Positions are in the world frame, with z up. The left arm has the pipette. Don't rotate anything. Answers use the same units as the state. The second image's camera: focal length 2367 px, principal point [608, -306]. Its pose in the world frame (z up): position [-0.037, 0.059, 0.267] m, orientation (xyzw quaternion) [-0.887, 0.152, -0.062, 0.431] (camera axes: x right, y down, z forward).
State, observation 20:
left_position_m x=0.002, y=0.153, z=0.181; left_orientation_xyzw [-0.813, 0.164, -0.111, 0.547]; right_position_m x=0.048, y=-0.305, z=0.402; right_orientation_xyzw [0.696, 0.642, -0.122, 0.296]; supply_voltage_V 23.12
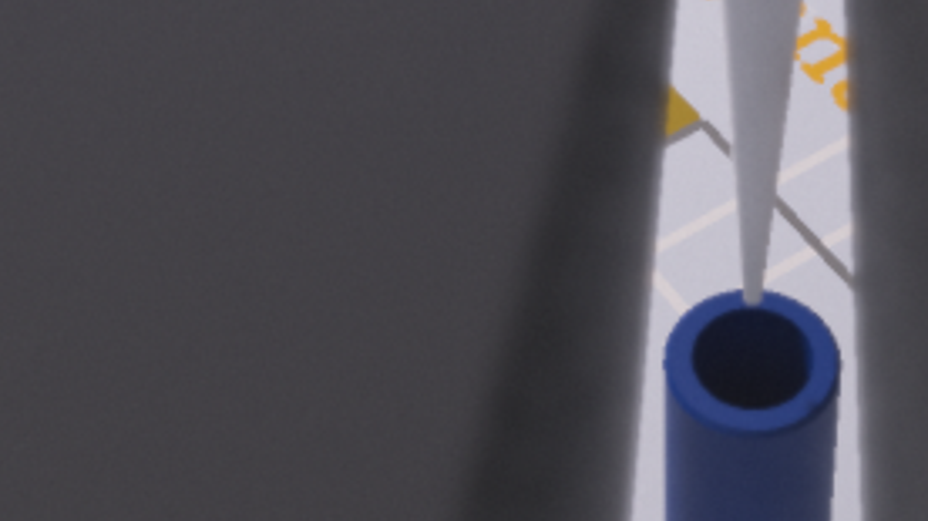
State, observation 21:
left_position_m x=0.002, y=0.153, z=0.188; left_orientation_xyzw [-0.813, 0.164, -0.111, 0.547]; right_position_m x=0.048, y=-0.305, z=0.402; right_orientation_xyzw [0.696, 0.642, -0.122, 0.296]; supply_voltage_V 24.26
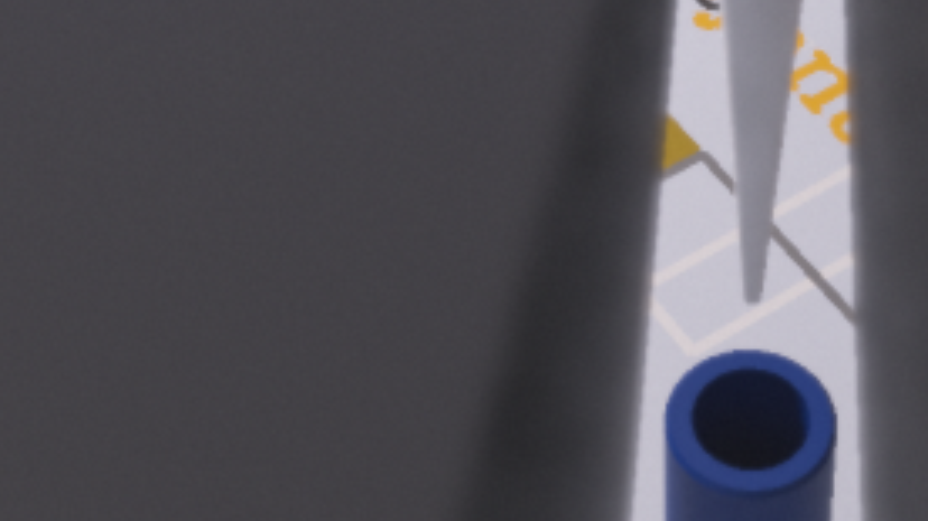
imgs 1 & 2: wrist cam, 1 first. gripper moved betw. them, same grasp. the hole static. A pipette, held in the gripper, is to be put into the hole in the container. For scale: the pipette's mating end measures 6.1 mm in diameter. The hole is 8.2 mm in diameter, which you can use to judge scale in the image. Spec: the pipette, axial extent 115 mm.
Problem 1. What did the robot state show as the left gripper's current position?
x=0.002, y=0.153, z=0.188

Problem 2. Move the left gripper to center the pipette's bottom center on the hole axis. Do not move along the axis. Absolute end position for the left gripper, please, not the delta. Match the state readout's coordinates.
x=0.002, y=0.153, z=0.188
